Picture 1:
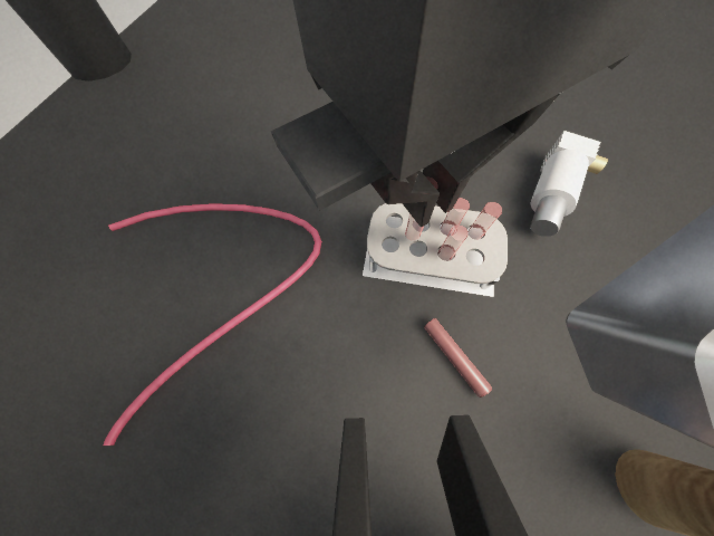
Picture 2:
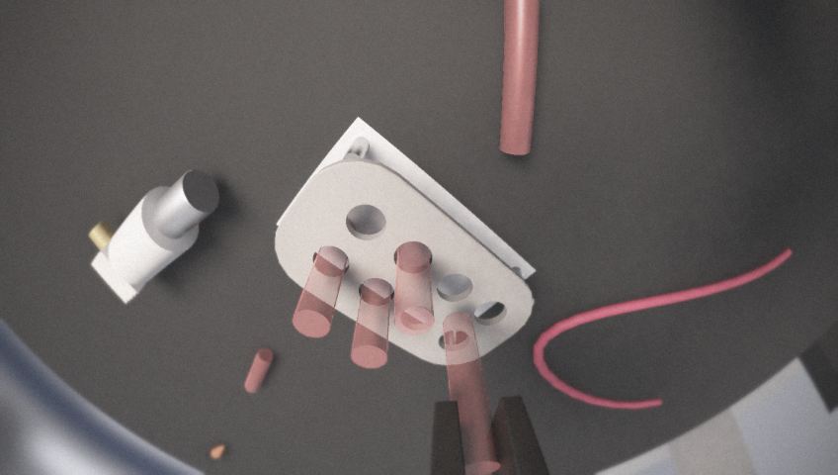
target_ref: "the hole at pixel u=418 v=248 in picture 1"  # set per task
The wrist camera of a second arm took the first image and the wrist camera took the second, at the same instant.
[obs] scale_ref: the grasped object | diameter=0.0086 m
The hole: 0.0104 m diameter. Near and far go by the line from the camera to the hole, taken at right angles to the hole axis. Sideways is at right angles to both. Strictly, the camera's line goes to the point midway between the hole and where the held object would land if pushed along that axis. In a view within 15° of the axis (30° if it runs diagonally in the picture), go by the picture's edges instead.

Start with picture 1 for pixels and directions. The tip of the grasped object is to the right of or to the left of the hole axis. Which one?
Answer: Left

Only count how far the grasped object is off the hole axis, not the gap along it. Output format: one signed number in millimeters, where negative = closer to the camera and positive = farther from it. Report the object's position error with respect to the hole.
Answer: 3.7
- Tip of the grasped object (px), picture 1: x=412, y=234
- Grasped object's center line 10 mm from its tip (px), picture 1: x=415, y=225
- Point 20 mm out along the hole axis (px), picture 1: x=424, y=232
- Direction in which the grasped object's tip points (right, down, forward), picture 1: [0.04, 0.35, 0.94]
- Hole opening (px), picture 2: x=454, y=288
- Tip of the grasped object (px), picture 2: x=457, y=321
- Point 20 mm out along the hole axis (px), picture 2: x=463, y=339
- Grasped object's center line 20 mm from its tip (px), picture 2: x=466, y=378
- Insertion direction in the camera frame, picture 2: [-0.03, -0.50, 0.86]
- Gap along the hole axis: 6.9 mm
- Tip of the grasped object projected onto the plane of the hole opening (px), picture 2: x=454, y=305
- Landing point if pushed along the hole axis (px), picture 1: x=410, y=239
